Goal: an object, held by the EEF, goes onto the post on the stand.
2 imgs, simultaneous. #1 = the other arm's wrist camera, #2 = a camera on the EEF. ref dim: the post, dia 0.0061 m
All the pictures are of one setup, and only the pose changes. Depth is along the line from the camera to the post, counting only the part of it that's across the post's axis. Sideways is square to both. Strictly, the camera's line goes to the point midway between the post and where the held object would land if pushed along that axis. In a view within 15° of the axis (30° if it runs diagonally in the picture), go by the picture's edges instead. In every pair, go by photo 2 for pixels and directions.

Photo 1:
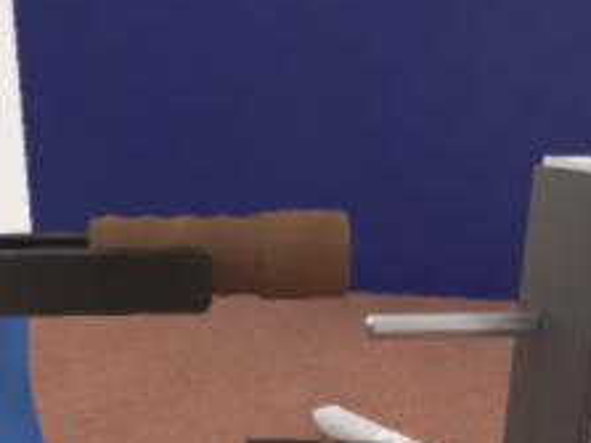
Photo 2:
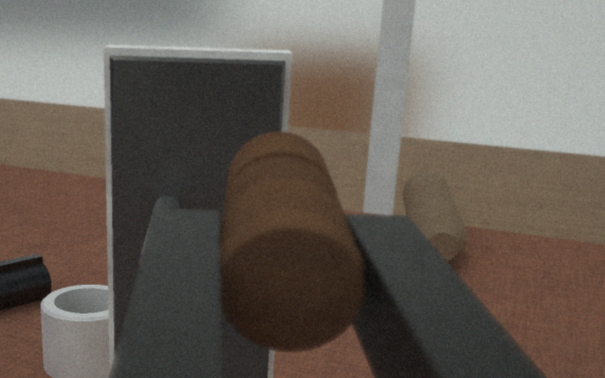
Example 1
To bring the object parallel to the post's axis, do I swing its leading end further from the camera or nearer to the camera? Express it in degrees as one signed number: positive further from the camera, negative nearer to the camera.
0
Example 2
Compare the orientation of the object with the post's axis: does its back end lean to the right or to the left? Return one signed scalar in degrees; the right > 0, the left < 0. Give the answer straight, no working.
-3
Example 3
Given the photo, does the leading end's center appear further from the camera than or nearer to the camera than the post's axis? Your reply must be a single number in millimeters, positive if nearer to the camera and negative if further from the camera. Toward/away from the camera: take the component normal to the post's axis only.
20
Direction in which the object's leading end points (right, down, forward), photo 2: [0.04, -0.33, 0.94]

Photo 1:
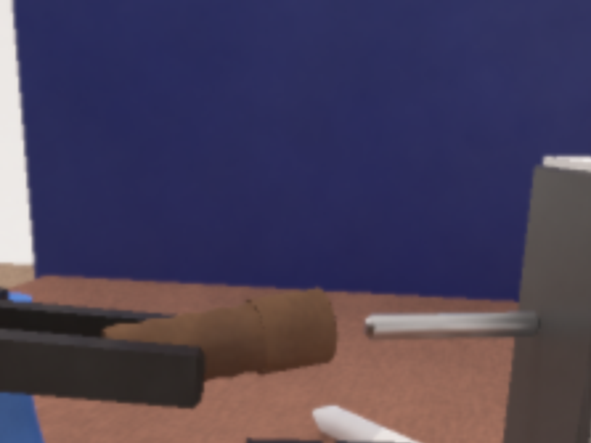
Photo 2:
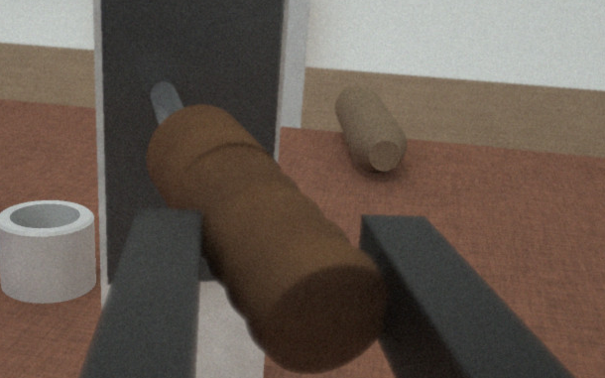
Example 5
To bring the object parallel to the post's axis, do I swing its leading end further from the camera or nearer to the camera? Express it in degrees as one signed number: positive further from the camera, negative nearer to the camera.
10
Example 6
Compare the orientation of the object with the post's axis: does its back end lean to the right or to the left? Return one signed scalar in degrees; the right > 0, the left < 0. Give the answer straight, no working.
8
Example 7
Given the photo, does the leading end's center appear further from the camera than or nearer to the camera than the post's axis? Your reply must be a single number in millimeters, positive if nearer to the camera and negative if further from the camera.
1
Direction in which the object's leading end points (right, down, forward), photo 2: [-0.32, -0.48, 0.82]

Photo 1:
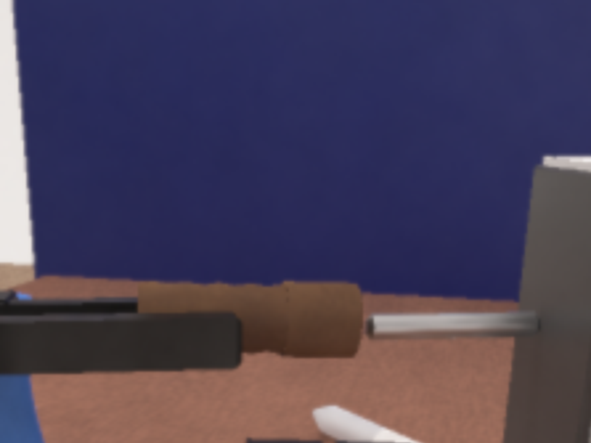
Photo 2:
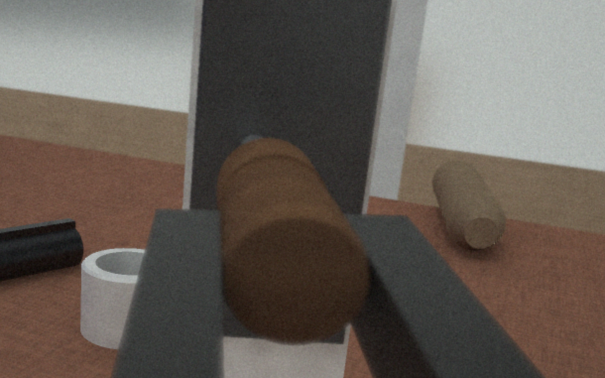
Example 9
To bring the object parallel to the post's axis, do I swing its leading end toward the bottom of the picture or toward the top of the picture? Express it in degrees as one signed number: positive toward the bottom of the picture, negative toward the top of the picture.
-2
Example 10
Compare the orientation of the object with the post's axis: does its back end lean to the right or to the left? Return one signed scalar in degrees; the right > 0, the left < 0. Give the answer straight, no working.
0
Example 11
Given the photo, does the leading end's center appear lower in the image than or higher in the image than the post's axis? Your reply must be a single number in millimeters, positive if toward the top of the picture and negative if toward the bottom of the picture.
2
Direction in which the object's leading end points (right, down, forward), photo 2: [-0.01, -0.29, 0.96]

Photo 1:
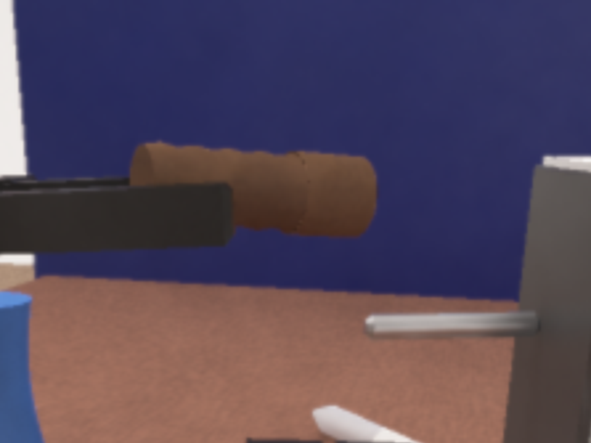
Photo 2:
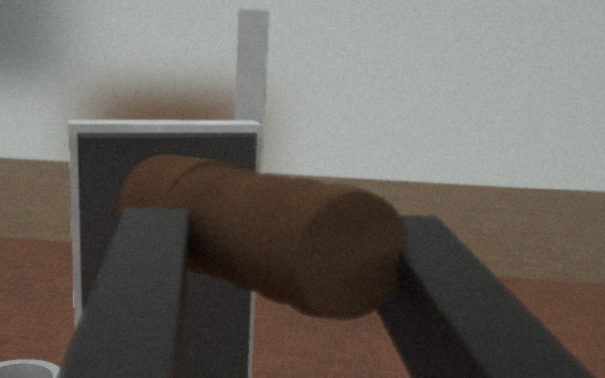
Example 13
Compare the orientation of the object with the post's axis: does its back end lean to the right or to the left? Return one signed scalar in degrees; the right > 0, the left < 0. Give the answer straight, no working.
18
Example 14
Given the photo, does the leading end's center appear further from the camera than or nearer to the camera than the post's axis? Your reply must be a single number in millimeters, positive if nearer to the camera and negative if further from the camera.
28
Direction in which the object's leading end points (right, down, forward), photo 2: [-0.48, -0.17, 0.86]

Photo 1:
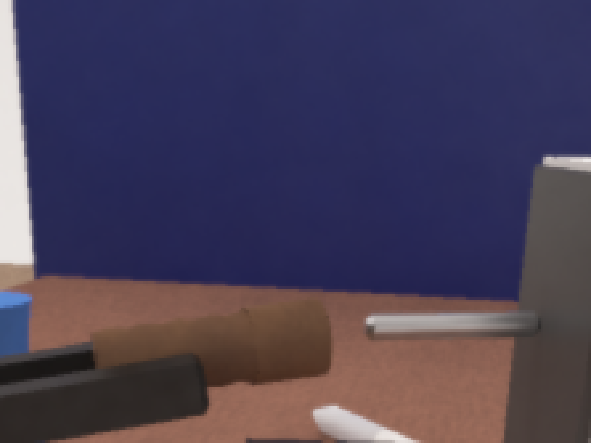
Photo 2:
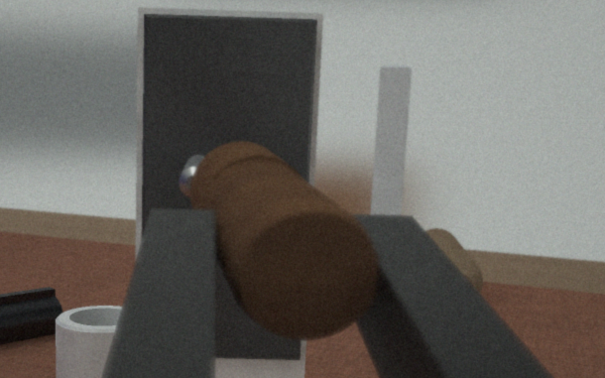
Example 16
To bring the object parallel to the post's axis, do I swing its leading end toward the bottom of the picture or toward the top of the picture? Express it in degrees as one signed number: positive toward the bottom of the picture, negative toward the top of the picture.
5
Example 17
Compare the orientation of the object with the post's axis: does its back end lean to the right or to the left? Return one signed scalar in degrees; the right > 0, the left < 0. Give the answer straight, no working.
7
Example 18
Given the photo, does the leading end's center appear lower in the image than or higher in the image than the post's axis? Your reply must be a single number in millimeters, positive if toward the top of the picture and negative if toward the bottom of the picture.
0
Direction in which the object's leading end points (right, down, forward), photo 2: [-0.13, -0.26, 0.96]

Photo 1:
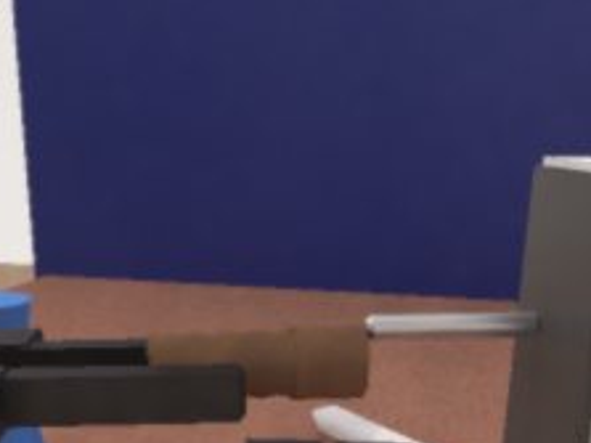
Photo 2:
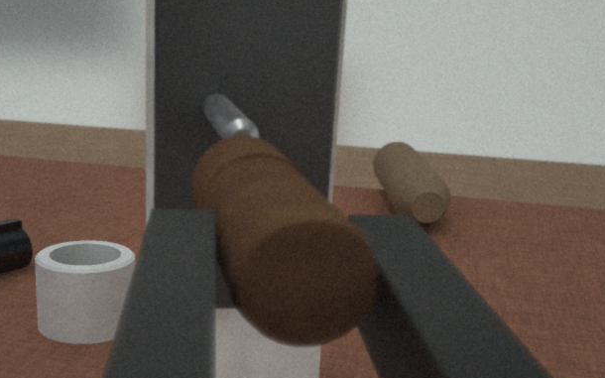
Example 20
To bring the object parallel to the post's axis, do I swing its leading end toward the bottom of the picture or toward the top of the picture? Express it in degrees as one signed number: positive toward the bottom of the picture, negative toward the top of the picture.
0
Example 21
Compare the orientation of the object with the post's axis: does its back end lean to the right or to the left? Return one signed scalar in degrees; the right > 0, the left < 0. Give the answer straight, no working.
1
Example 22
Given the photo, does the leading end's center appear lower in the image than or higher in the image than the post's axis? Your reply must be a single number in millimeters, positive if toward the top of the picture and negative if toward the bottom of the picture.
-8
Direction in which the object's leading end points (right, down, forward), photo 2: [-0.12, -0.30, 0.95]
